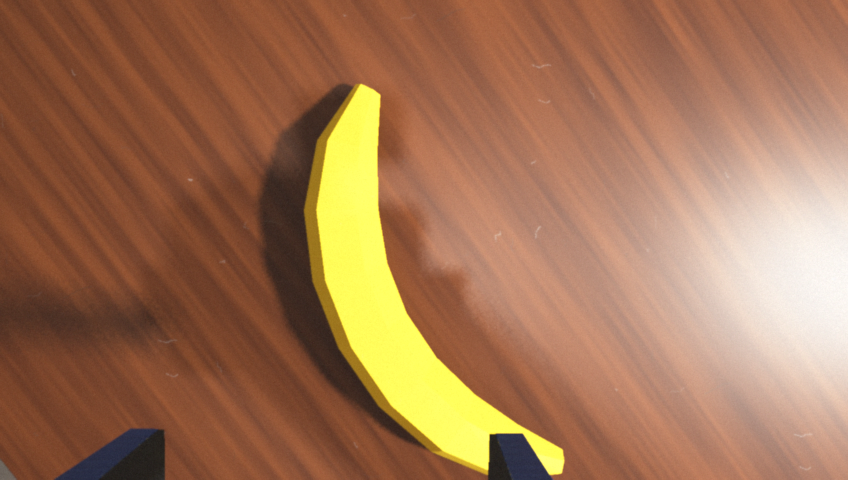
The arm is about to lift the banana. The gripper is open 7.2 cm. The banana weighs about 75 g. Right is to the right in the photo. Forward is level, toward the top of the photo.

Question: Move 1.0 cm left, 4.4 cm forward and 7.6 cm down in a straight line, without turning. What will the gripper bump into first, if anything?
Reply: Nothing
